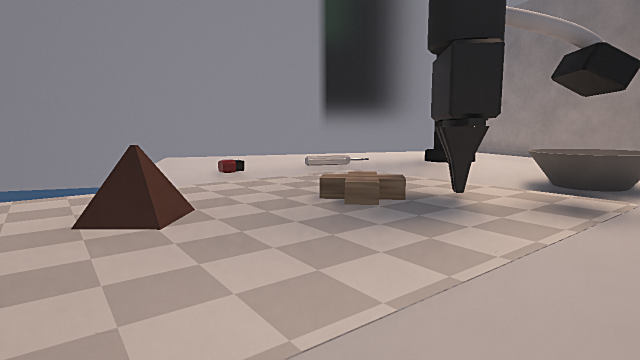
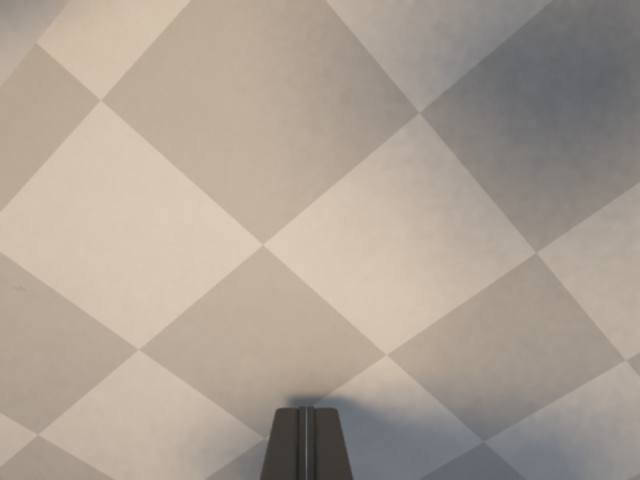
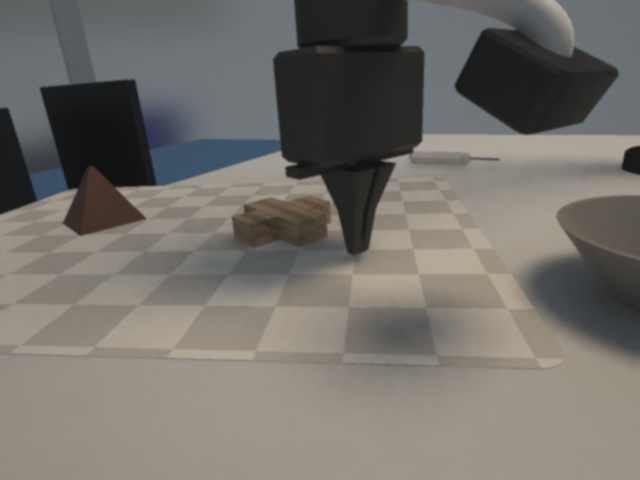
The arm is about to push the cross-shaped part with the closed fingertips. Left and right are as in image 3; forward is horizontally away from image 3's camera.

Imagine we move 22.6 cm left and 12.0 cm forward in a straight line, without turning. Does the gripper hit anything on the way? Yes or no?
Yes
